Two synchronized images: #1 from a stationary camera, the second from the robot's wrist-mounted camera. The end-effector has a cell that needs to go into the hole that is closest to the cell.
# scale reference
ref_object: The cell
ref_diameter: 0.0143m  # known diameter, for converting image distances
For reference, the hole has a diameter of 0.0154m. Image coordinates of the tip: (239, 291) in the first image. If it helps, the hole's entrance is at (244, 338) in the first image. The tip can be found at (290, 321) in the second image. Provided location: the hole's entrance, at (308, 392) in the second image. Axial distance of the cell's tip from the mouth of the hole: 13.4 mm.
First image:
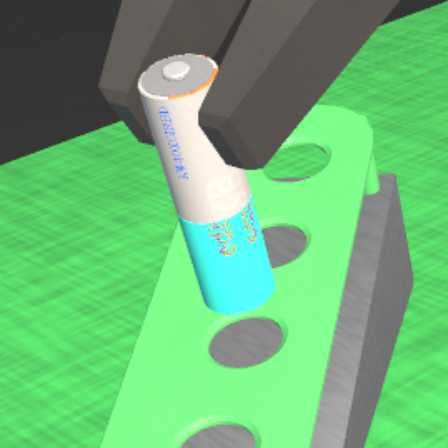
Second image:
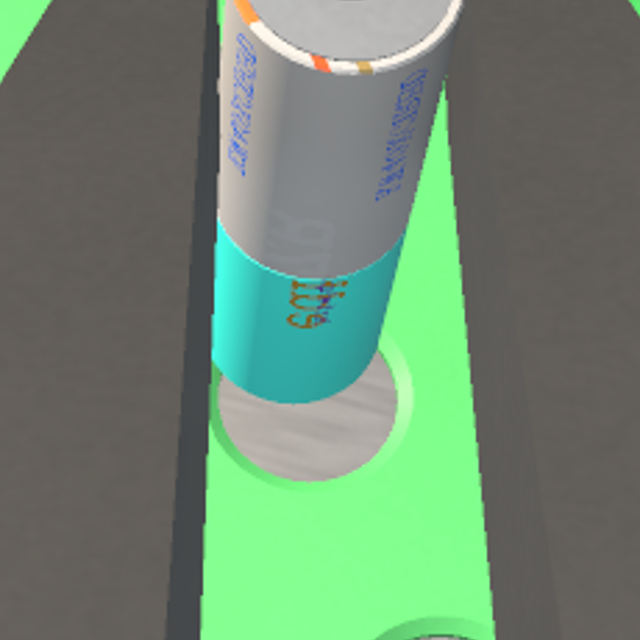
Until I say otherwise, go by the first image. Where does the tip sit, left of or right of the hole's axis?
right
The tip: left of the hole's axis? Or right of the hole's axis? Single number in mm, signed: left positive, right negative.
-1
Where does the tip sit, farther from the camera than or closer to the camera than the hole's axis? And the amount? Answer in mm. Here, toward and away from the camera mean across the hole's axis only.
closer, 2 mm
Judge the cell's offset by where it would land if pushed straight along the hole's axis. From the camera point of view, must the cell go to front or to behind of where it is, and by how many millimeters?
To behind, 2 mm
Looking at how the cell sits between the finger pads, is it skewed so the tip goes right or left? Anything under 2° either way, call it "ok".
right
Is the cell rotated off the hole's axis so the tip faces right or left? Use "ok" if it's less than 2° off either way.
ok
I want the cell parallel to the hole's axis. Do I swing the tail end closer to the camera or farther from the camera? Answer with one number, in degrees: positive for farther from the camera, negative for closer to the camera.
-1
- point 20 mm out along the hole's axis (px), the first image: (223, 263)
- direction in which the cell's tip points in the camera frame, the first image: [0.13, 0.76, 0.64]
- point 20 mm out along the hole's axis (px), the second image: (323, 287)
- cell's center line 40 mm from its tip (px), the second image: (334, 56)
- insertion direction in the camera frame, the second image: [-0.05, 0.54, 0.84]
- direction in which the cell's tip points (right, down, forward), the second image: [-0.07, 0.53, 0.85]
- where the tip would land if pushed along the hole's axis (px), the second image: (283, 389)
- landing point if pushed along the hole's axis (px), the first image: (253, 341)
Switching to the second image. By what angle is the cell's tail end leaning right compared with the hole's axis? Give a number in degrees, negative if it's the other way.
1
